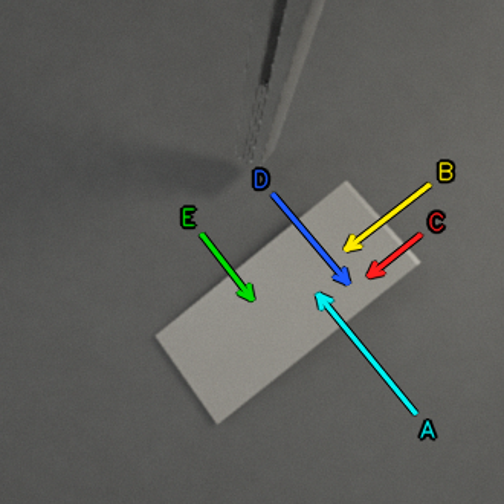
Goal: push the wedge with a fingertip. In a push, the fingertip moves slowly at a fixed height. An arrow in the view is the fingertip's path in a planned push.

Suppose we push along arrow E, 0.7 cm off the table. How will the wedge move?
It slides, and turns counterclockwise by about 20° (seen from above).
